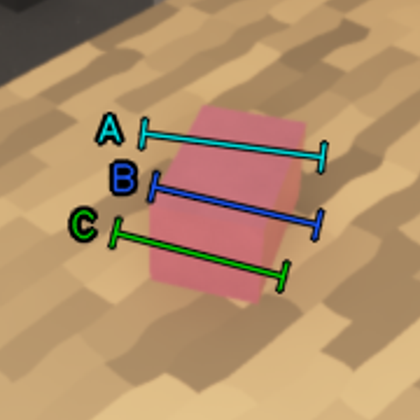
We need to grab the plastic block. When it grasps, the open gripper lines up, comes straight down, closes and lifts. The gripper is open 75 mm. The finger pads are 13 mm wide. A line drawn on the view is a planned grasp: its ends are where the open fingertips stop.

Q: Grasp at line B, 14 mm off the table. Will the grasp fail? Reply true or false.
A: false
